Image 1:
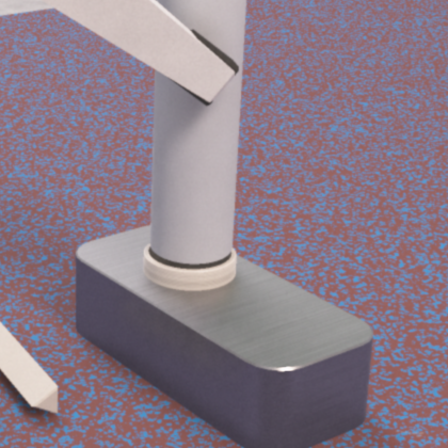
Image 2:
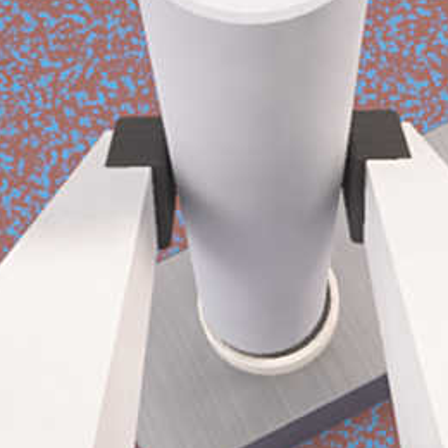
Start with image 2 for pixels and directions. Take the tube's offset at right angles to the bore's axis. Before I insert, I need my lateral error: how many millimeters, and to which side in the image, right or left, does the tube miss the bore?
0.8 mm, left
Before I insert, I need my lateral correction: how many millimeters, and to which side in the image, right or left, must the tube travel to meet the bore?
0.8 mm, right
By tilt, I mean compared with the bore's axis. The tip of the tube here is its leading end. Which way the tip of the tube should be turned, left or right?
It should be turned to the right.
